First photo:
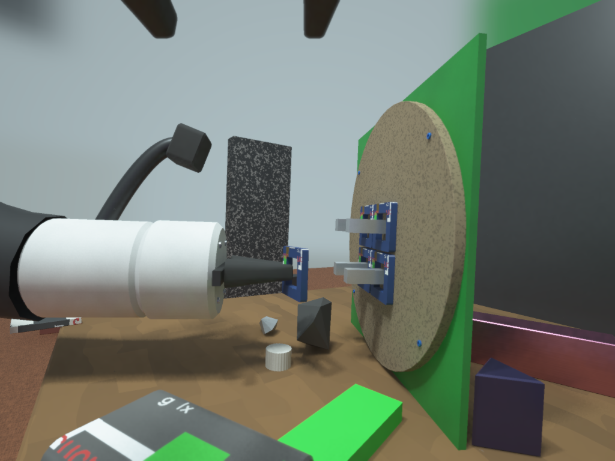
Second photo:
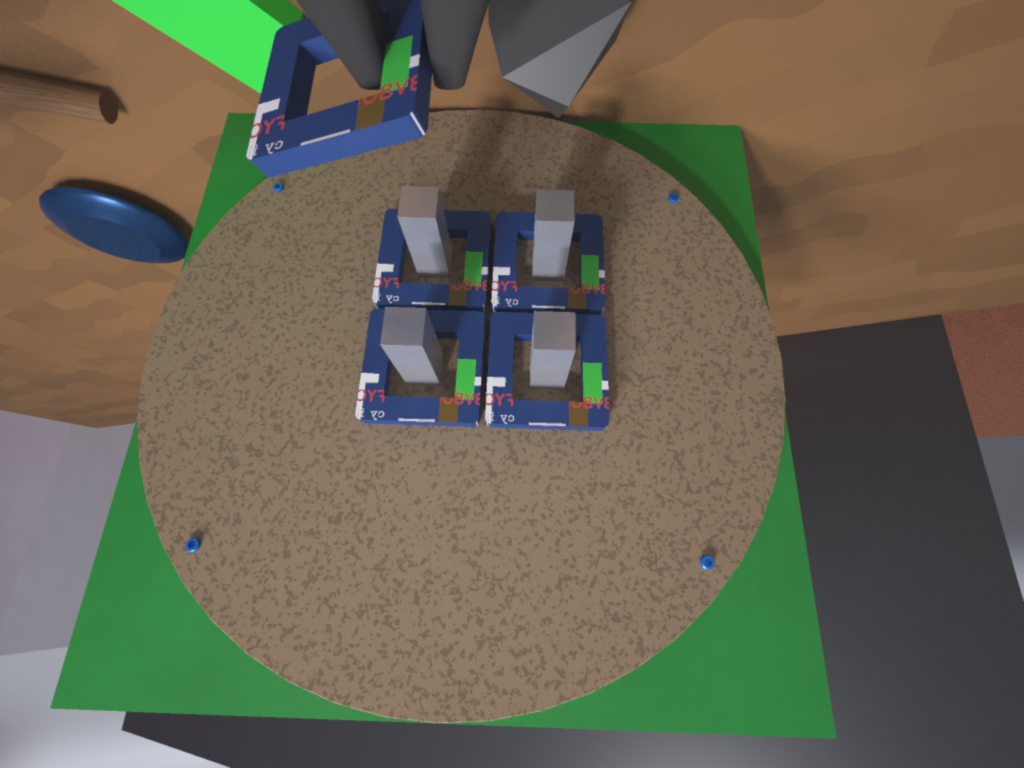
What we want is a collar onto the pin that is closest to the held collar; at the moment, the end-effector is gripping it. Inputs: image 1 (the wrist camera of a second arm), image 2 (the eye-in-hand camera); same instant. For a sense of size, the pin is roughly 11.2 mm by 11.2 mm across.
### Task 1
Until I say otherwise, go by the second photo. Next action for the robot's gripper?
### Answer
Tilt the collar's back end 16.2° right and 5.8° toward the camera, pivoting on its leading end. Move the collar 7 mm right. Then guide it straight on.

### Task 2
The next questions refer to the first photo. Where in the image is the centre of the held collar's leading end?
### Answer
[297, 272]

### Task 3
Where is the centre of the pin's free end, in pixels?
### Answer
[345, 275]

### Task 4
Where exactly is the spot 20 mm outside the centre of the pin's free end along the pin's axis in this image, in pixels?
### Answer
[321, 275]

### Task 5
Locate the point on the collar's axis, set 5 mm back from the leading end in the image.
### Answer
[291, 272]

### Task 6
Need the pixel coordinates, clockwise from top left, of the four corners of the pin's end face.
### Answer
[344, 267], [347, 269], [347, 283], [343, 281]

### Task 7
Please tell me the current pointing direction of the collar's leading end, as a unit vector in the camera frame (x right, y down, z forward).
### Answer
[0.91, 0.03, 0.41]

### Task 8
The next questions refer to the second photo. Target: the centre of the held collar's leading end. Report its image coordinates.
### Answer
[352, 89]

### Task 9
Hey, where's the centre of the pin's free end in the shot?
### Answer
[418, 201]

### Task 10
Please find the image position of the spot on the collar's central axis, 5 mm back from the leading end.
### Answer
[338, 68]

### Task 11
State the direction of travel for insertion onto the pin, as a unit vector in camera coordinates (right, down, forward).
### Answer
[0.00, 0.33, 0.94]

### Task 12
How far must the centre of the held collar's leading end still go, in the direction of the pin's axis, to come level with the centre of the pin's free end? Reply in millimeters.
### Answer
40 mm

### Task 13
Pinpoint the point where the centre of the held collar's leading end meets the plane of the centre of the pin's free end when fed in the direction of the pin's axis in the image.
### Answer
[395, 209]

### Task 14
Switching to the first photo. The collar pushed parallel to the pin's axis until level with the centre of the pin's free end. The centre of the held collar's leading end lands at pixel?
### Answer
[347, 273]
